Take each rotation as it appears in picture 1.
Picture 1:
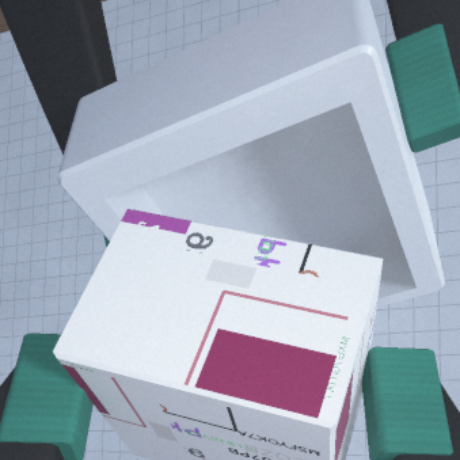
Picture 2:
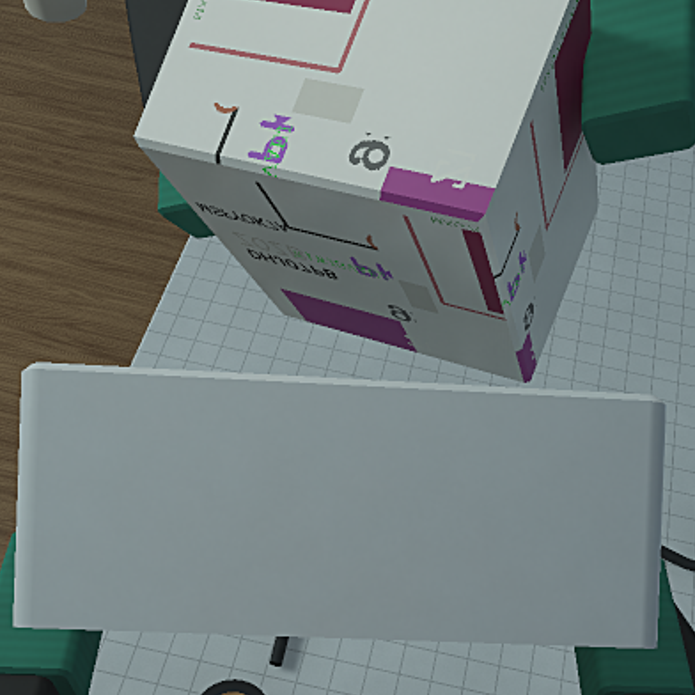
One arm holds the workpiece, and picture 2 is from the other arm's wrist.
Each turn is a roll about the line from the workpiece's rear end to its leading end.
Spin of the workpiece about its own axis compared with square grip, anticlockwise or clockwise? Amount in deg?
9° anticlockwise
